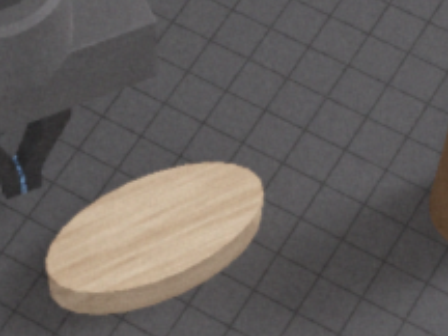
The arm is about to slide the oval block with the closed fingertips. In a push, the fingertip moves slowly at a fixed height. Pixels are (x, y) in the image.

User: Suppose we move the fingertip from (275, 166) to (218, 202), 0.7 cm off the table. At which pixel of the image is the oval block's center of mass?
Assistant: (155, 237)

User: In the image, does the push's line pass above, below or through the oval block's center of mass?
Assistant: Through it

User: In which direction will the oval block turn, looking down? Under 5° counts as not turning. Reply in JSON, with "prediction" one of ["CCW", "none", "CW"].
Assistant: {"prediction": "none"}
